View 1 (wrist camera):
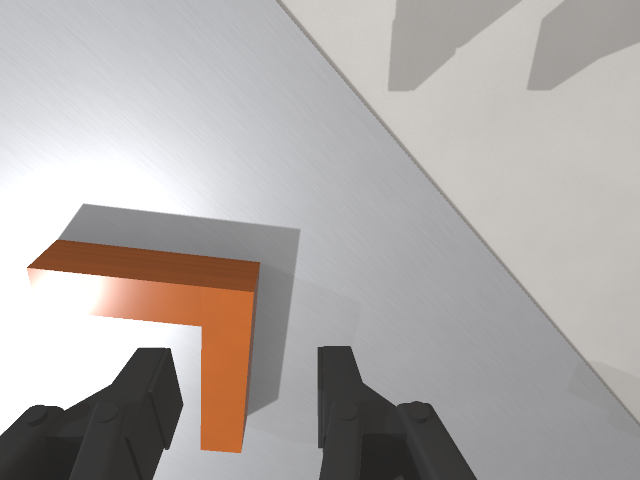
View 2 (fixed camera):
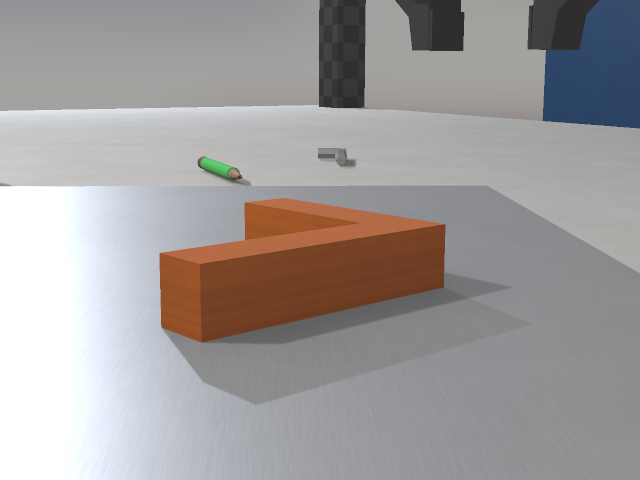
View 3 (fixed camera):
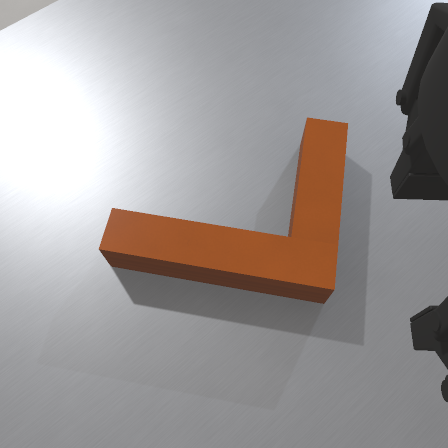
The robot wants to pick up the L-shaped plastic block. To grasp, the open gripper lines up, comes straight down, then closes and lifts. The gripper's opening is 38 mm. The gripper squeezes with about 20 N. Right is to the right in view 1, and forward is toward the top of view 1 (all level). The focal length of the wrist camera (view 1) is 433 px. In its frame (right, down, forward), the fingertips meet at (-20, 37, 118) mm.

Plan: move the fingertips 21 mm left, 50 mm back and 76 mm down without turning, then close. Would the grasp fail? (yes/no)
no
